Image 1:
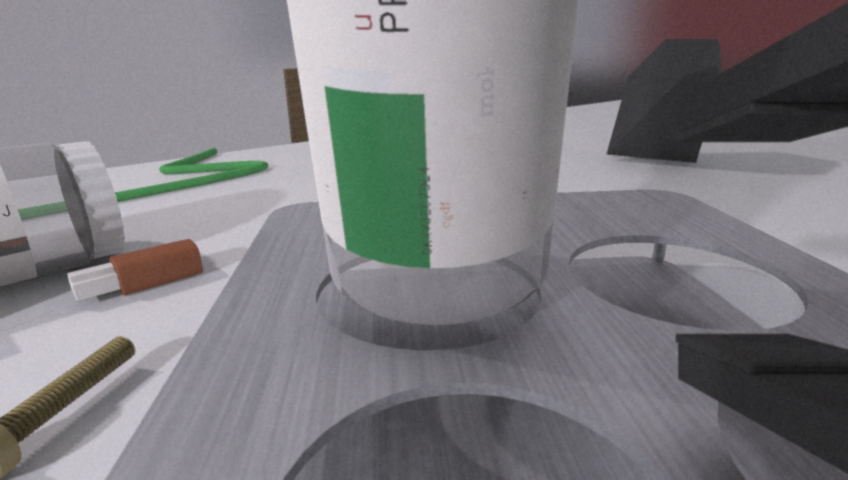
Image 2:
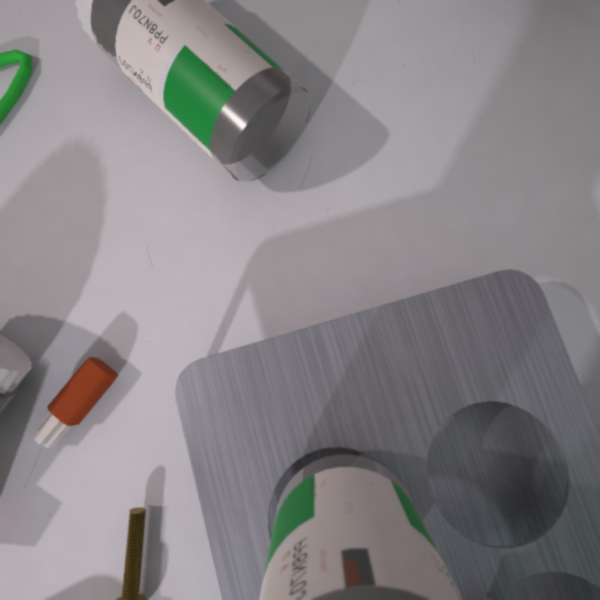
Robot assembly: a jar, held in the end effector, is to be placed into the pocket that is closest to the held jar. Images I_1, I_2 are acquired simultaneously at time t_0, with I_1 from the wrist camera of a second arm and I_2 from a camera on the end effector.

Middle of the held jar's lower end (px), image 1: (438, 260)
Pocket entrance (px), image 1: (428, 286)
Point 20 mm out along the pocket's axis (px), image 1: (427, 215)
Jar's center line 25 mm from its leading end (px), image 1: (436, 170)
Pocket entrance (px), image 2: (337, 520)
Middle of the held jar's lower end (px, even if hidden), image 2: (345, 522)
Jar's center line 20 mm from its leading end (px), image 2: (348, 549)
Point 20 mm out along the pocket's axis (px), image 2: (340, 536)
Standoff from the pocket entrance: 7.3 mm
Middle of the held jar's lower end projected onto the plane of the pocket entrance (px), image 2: (344, 517)
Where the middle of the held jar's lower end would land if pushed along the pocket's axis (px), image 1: (438, 285)
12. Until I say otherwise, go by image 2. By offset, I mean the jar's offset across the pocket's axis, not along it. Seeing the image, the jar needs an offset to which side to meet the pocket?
The left
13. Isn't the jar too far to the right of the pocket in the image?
Yes
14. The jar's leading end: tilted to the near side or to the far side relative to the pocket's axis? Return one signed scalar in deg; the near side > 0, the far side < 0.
9
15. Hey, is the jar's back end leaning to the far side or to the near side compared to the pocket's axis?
Far side
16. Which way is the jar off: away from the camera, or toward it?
toward
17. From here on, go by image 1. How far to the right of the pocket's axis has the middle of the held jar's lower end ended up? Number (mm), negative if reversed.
2.7
